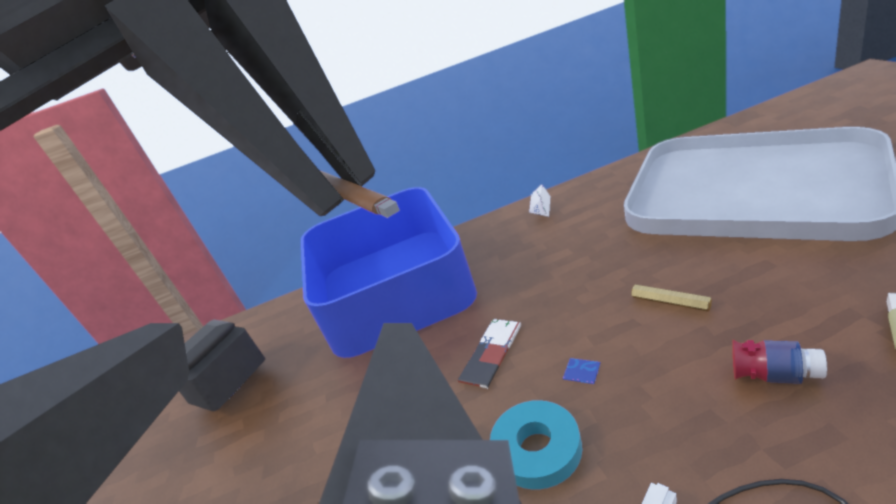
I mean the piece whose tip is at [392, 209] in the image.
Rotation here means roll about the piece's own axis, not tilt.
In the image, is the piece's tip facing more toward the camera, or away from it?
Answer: toward
